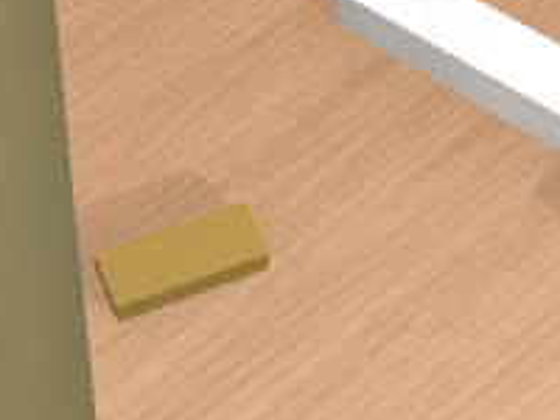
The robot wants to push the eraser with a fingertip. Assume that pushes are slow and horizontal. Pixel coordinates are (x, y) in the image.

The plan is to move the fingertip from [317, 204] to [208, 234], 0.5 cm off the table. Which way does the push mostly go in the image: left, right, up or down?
left

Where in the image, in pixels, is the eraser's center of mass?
[181, 261]

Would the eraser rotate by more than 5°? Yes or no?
Yes
